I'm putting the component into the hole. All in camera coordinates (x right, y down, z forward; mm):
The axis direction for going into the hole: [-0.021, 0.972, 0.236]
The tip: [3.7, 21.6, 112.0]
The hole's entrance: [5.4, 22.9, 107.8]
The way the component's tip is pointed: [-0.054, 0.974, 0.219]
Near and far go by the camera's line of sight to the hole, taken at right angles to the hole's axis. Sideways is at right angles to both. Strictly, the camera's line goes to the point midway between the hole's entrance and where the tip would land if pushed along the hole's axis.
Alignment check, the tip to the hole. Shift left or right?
right
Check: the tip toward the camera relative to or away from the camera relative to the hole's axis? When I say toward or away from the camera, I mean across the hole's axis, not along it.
away
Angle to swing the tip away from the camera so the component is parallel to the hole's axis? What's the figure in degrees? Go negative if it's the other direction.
1
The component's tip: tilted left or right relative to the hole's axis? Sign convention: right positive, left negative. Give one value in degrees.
-2
